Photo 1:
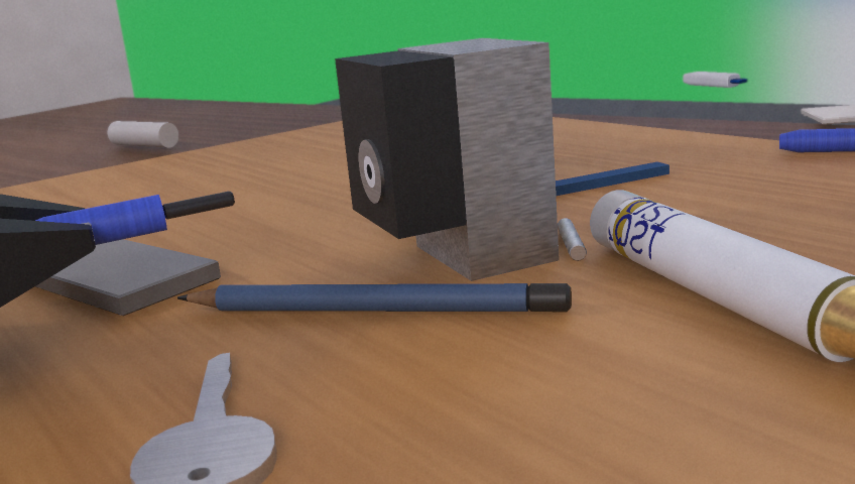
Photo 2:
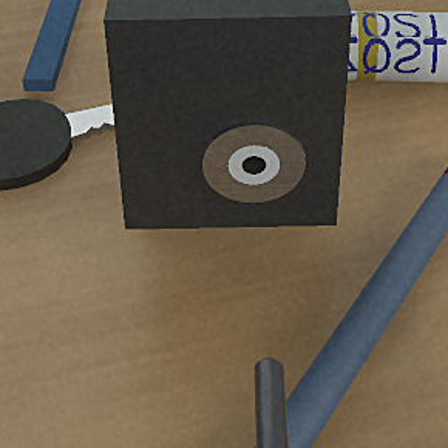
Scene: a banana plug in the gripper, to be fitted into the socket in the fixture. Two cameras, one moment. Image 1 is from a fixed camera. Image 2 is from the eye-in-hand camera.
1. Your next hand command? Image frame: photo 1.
It's lined up and straight, so guide it straight in.

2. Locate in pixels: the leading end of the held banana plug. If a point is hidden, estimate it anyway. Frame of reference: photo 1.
[233, 197]

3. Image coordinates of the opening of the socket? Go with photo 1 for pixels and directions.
[369, 171]

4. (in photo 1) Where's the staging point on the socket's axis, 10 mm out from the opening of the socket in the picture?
[335, 178]

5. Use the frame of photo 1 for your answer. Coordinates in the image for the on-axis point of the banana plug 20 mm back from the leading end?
[154, 213]

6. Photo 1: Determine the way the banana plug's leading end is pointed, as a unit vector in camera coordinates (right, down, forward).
[0.92, -0.22, 0.33]

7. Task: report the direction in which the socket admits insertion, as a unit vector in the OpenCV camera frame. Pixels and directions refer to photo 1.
[0.91, -0.19, 0.36]

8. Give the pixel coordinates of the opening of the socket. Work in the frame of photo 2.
[254, 165]

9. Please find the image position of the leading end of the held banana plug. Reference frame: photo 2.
[268, 364]

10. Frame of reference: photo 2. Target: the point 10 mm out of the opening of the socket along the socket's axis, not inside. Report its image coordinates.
[256, 208]

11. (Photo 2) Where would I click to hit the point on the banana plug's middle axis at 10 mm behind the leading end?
[271, 437]

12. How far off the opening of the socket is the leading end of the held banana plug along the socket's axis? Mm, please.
38 mm

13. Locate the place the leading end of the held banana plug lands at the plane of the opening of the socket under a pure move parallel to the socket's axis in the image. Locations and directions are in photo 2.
[255, 167]

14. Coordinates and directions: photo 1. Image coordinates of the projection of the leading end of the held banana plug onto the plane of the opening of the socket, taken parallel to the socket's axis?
[369, 173]
